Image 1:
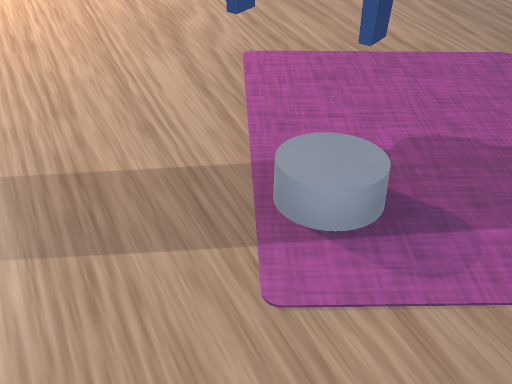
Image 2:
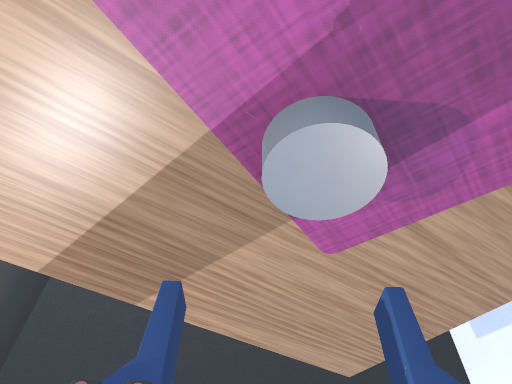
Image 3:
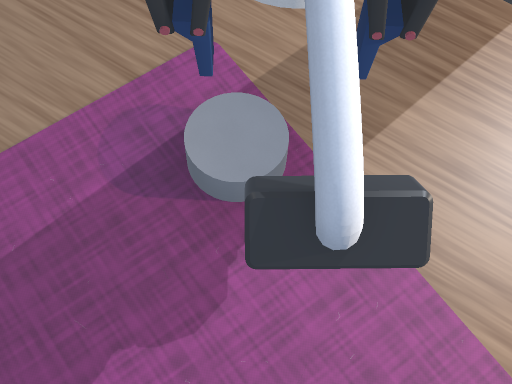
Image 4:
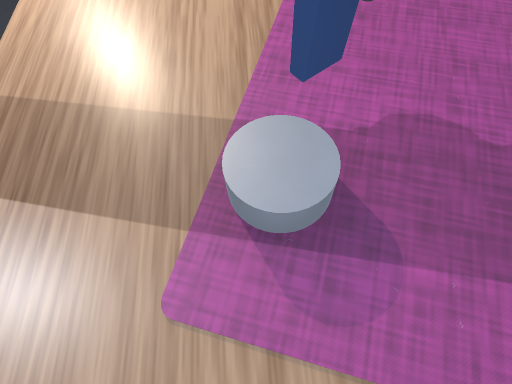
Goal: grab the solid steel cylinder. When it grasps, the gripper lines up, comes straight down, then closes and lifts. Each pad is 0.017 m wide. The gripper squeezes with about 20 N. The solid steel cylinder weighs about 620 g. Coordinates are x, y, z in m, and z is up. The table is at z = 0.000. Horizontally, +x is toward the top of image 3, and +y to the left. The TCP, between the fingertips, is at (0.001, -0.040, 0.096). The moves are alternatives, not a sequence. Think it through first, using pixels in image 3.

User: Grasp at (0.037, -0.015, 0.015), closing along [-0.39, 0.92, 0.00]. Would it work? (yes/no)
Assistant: Open fingertips: (184, 114) and (286, 79)
Their height above the table: 0.015 m
Way in: clear.
The fingers overlap it by 0.011 m from their tips.
They only catch its edge, so the first finger pushes it aside.
Answer: no

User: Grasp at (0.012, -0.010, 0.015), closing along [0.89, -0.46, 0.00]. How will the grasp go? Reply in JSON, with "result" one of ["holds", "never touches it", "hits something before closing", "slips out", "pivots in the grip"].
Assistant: Open fingertips: (198, 174) and (253, 89)
Their height above the table: 0.015 m
Way in: a finger hits the solid steel cylinder at (210, 172).
Answer: {"result": "hits something before closing"}

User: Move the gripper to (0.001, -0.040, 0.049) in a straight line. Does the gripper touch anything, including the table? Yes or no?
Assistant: Path of the gripper's tip: (282, 63) to (278, 115)
Height above the table: 0.096 m to 0.049 m
Nothing is in the way.
Answer: No

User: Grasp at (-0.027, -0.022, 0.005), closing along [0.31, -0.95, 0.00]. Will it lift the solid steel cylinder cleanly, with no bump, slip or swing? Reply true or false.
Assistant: Open fingertips: (190, 208) and (301, 178)
Their height above the table: 0.005 m
Way in: clear.
The fingers overlap it by 0.021 m from their tips.
They meet a corner or a slope.
That's too steep for friction to hold.
Answer: false

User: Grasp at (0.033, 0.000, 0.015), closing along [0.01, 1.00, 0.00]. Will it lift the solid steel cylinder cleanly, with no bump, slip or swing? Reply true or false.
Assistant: Open fingertips: (156, 100) and (267, 102)
Their height above the table: 0.015 m
Way in: a finger hits the solid steel cylinder at (269, 105).
Answer: false

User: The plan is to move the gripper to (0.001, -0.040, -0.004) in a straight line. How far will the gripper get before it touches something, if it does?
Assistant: Path of the gripper's tip: (282, 63) to (273, 161)
Height above the table: 0.096 m to -0.004 m
After 0.071 m, a finger hits the solid steel cylinder at (217, 124).
Answer: About 0.071 m
